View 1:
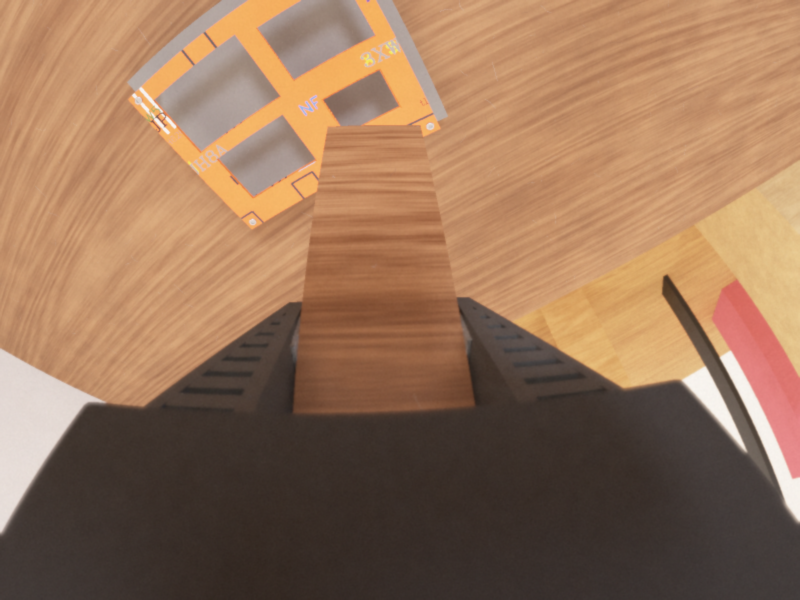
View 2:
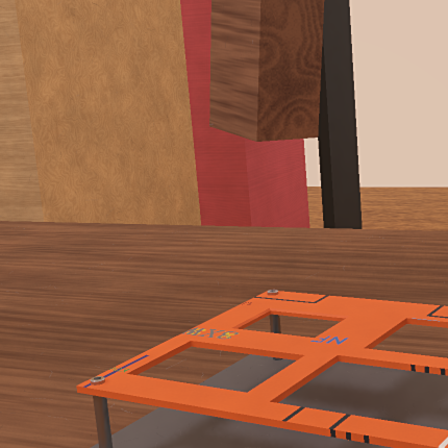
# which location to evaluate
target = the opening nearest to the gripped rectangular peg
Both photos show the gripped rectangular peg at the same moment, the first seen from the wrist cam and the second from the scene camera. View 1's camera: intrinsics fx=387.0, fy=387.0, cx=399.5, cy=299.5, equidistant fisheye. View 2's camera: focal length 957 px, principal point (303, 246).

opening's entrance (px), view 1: (361, 103)
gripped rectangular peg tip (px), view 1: (374, 153)
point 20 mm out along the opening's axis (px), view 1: (365, 115)
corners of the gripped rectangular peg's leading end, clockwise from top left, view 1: (327, 126), (420, 125), (416, 178), (332, 180)
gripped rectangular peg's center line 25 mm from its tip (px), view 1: (375, 187)
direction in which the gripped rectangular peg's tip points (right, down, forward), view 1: [-0.06, -0.80, 0.59]
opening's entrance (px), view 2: (290, 322)
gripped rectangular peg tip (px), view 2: (262, 131)
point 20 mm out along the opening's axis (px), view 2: (287, 276)
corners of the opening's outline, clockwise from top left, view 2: (234, 327), (270, 308), (346, 316), (313, 336)
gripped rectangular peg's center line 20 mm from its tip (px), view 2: (264, 81)
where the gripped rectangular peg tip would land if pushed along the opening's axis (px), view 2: (277, 327)
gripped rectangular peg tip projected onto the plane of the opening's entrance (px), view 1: (358, 92)

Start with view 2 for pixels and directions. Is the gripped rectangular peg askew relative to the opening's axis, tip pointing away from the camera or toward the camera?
away

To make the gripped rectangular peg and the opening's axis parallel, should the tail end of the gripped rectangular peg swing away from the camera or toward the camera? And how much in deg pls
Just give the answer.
3 degrees away

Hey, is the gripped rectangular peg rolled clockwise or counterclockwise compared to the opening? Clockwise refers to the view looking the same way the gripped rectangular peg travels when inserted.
clockwise

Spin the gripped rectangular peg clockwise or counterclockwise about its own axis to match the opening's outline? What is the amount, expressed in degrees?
27 degrees counterclockwise

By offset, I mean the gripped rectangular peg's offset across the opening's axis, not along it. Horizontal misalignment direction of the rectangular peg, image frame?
left

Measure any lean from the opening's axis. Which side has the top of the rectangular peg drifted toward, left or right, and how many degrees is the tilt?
Right, 6°

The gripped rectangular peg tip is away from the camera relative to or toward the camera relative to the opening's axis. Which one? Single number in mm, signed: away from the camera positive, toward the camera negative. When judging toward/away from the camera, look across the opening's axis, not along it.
-6

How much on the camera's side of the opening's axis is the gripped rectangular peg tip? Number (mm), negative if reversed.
6
